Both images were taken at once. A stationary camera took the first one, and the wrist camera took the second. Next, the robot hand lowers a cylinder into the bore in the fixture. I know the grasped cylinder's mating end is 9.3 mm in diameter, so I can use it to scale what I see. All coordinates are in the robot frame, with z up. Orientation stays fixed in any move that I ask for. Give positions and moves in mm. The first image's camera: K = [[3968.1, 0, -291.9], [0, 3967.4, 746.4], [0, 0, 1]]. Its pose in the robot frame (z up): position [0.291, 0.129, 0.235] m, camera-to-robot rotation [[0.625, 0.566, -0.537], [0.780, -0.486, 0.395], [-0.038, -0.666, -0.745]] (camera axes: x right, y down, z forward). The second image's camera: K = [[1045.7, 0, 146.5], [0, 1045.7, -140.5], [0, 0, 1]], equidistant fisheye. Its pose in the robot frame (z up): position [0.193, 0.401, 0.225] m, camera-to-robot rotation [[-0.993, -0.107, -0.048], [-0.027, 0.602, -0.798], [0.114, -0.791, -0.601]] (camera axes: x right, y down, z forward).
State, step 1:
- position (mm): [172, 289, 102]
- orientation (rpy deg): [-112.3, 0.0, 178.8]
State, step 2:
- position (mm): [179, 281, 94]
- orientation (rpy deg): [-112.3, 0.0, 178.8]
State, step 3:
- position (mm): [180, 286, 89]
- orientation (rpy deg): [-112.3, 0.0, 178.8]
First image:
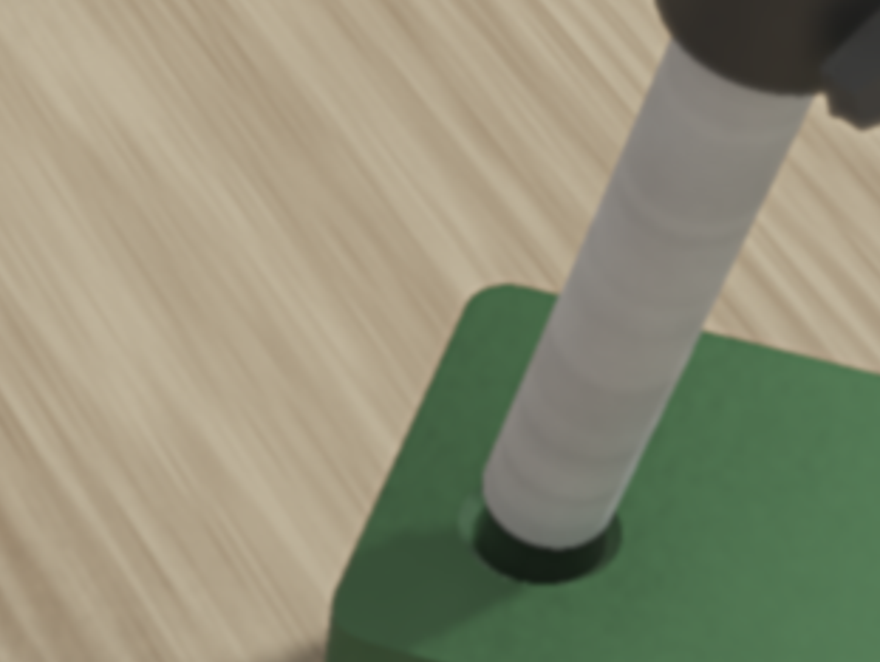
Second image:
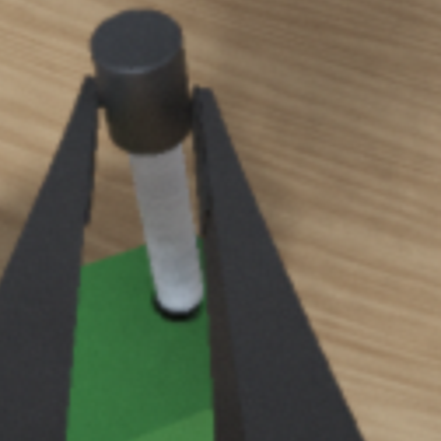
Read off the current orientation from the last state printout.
[-112.3, 0.0, 178.8]
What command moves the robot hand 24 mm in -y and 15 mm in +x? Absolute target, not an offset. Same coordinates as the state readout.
[195, 262, 89]
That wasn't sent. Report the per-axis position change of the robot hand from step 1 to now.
[8, -3, -13]
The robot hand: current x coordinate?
180 mm
